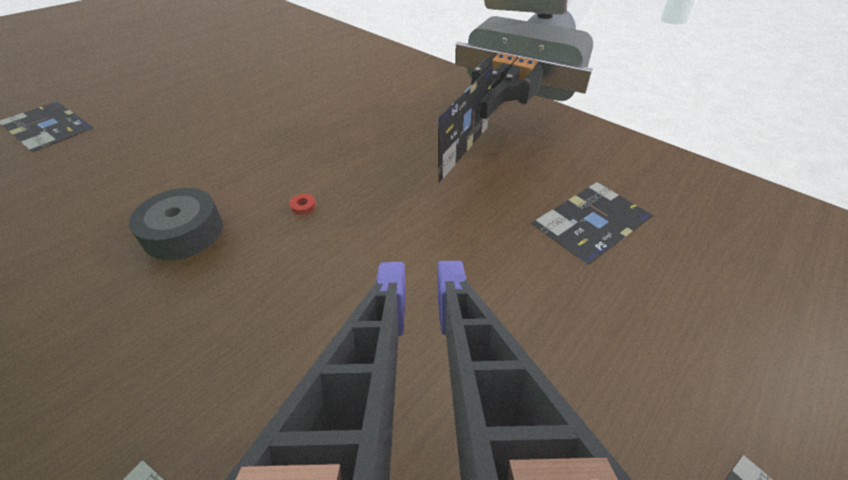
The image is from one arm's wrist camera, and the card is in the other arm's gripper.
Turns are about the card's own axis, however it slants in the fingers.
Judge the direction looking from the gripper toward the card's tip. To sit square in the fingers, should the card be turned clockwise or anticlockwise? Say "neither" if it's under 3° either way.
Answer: neither
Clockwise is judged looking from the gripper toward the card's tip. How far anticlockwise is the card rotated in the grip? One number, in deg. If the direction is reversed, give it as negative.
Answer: 0
